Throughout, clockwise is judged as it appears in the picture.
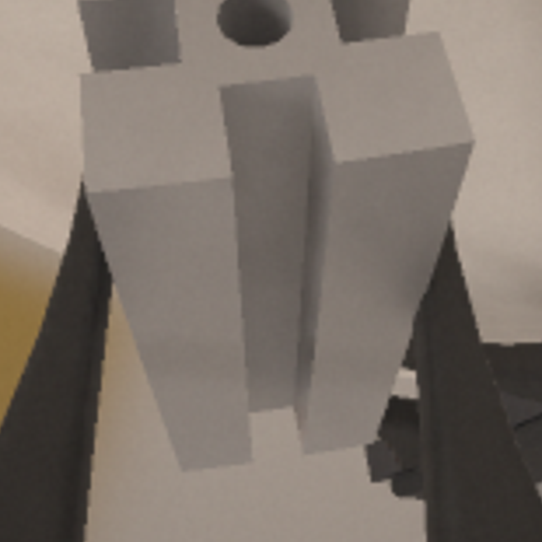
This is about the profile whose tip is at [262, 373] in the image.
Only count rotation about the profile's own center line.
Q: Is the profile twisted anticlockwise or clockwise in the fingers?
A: anticlockwise
